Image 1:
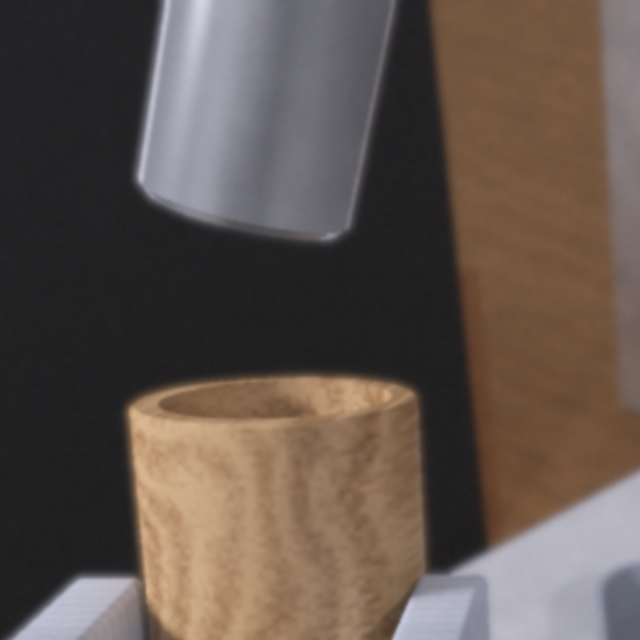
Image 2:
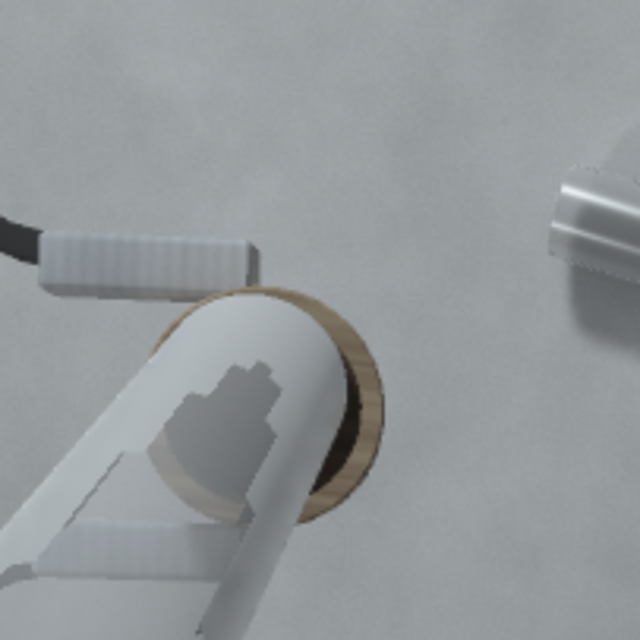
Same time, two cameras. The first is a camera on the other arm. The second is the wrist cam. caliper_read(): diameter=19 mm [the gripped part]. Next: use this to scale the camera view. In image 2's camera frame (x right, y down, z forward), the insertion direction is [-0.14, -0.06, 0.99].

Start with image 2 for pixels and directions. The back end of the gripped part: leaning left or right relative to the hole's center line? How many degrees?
5.5° left

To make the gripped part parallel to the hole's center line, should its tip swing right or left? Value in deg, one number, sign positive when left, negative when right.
5.5

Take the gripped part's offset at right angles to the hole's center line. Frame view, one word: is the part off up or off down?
up

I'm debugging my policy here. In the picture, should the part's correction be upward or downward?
Downward

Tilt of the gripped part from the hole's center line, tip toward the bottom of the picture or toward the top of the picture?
up

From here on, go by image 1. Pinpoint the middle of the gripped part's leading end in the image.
(245, 212)

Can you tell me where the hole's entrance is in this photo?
(277, 398)

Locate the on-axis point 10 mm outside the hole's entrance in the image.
(270, 294)

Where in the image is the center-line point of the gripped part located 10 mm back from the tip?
(264, 106)

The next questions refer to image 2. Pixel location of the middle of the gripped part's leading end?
(254, 384)

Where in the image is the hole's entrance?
(262, 408)

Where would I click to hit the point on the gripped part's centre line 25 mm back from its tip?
(216, 444)

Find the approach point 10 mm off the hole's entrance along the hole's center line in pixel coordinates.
(257, 405)

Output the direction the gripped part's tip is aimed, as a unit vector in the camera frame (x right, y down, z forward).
[-0.04, -0.32, 0.95]

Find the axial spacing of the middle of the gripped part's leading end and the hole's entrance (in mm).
18

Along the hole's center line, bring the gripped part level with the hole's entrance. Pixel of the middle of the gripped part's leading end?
(262, 391)

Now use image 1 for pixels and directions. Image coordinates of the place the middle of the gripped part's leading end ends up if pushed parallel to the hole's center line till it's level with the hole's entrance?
(258, 398)

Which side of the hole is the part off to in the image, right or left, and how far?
Left, 2 mm

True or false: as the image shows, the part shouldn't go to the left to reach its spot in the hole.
True
